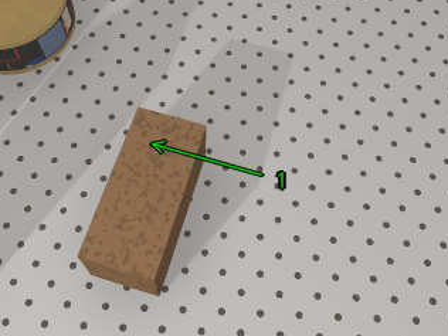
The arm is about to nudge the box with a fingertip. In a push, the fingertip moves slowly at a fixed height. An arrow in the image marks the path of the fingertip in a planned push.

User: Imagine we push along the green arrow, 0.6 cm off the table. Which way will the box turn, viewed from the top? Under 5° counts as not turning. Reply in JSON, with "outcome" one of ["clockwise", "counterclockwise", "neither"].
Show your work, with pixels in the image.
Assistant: The push goes from (262, 174) to (152, 144).
In the image, it goes mostly left.
The center of mass is at (148, 200). Projected to the push's height, it's at (150, 209).
The push's line passes above the center of mass.
Pushing left, above the center of mass, turns it counterclockwise.
Answer: {"outcome": "counterclockwise"}
